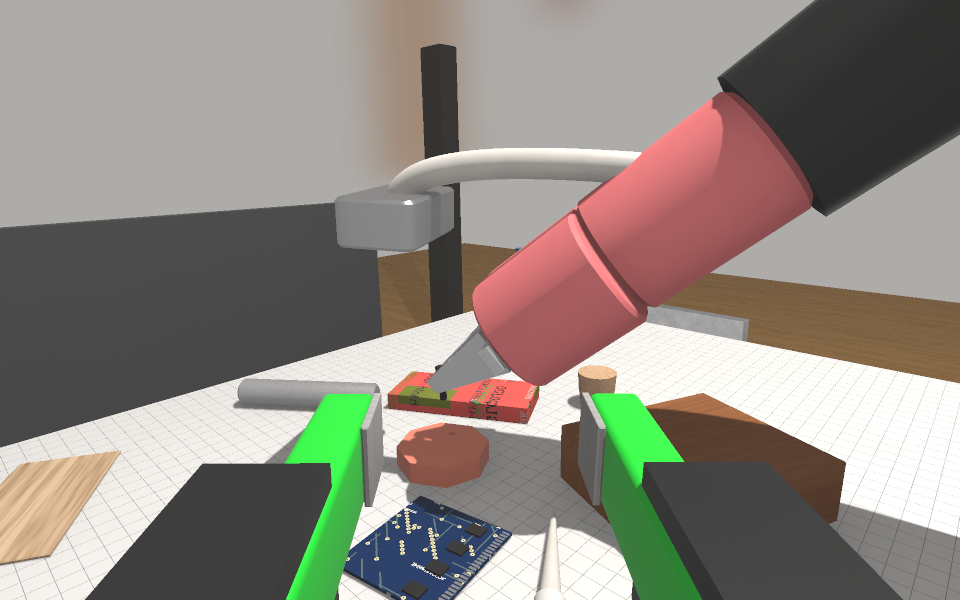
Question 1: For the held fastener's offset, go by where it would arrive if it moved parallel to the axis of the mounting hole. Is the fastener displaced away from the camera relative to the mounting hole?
No
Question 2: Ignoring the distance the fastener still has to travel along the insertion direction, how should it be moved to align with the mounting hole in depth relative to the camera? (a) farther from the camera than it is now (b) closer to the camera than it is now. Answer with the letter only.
a
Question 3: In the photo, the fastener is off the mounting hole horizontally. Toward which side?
The left side
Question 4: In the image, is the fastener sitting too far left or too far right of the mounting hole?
Left
